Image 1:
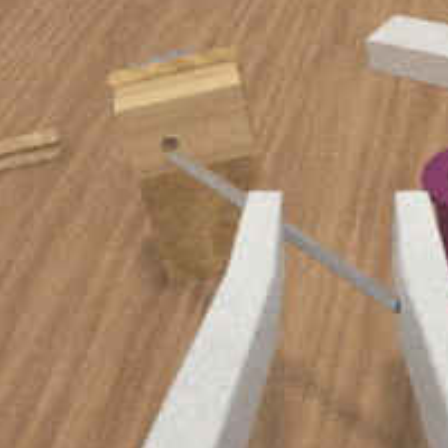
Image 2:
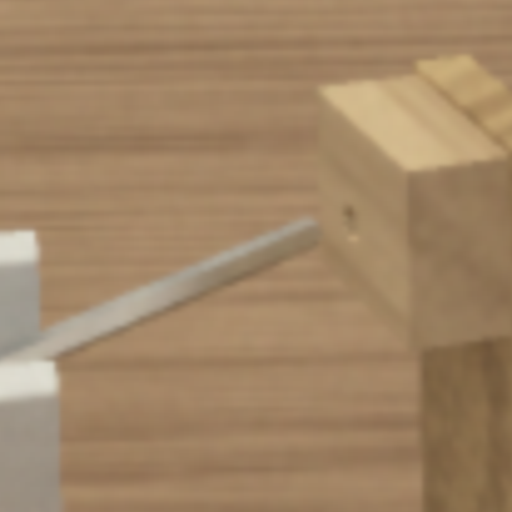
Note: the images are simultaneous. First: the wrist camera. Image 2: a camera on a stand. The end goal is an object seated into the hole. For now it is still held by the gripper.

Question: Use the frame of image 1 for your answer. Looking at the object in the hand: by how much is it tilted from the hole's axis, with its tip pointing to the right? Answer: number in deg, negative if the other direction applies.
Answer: -29.7
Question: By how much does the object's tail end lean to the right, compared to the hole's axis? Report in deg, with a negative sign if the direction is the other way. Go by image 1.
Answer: +29.7
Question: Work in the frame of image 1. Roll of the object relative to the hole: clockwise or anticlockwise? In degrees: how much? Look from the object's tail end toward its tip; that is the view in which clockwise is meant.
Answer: Unclear from this view: somewhere between 20.0 deg clockwise and 20.0 deg anticlockwise. I'd look again from closer, or from another side.
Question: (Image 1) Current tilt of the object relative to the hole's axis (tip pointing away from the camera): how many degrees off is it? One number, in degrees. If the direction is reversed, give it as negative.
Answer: +3.6
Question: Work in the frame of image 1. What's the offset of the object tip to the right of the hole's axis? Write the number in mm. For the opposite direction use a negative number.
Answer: +0.7
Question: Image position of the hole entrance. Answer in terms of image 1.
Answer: [170, 144]
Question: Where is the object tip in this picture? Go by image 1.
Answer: [174, 154]
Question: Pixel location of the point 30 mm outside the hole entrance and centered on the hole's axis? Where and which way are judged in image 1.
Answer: [179, 228]
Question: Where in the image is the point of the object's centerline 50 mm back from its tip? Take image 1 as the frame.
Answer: [329, 259]
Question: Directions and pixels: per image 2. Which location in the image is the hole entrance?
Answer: [350, 223]
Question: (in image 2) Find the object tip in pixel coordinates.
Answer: [312, 232]
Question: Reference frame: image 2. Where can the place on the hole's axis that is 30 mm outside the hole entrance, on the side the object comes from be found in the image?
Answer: [58, 265]
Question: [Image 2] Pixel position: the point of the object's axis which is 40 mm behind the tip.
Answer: [28, 355]
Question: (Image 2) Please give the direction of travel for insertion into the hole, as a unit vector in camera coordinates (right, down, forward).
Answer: [0.92, -0.10, 0.37]
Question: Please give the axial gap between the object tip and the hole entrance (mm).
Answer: 4.1 mm
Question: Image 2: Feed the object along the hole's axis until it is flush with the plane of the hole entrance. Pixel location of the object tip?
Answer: [352, 226]
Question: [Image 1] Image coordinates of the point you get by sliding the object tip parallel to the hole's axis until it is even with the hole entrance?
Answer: [173, 144]
